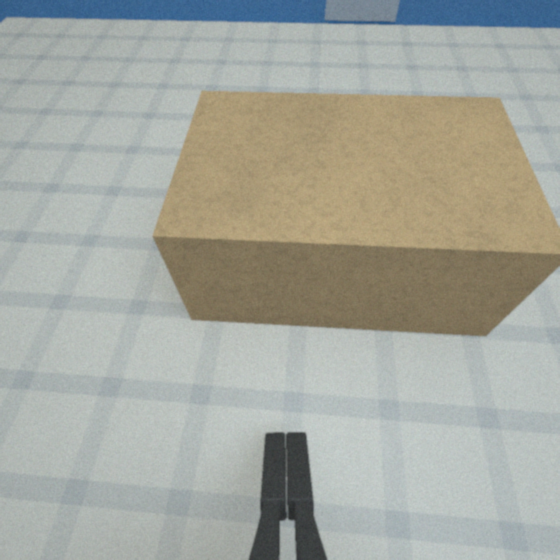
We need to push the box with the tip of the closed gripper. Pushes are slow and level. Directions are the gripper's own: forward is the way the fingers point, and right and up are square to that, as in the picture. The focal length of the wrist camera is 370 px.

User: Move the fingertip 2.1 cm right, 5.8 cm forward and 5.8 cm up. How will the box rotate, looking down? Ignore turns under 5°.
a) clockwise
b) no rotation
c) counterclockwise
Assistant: b

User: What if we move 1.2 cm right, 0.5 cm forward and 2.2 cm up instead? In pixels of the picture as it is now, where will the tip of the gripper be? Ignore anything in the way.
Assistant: [314, 385]
